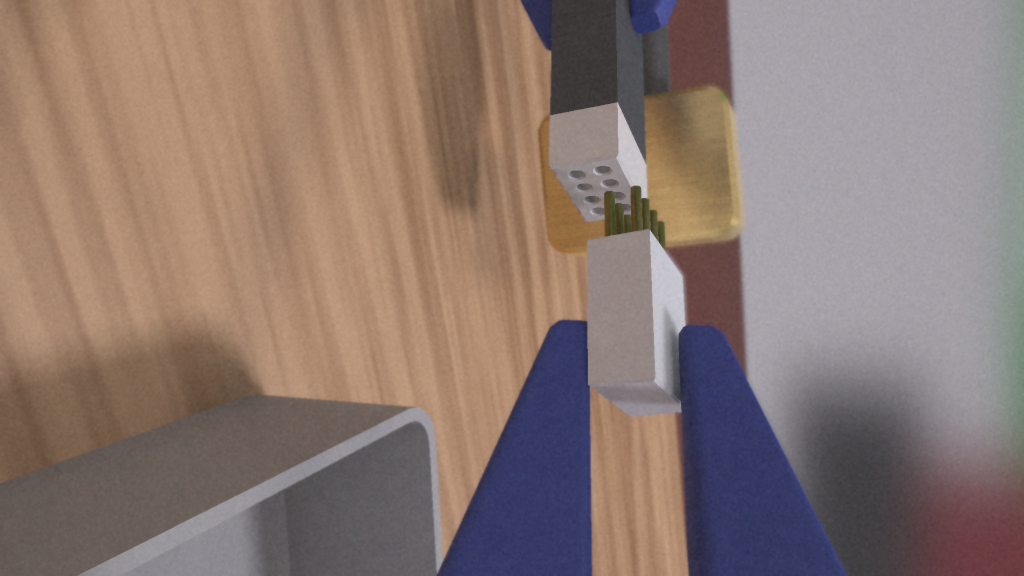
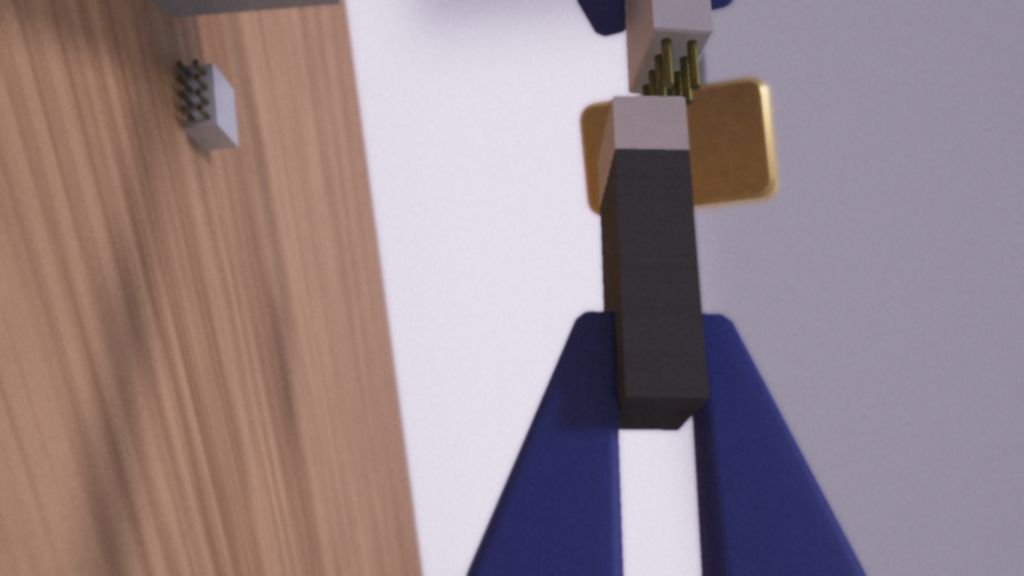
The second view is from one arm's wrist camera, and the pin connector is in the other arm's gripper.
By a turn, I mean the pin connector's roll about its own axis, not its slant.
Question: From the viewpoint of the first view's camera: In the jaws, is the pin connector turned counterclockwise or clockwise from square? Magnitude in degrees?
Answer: counterclockwise, 28 degrees
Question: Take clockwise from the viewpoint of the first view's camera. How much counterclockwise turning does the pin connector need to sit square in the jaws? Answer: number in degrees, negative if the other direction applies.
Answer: -28
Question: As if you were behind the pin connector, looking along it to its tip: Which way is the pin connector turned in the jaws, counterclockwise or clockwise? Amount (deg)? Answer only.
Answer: counterclockwise, 28 degrees
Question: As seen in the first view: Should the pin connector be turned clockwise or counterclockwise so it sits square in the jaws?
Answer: clockwise
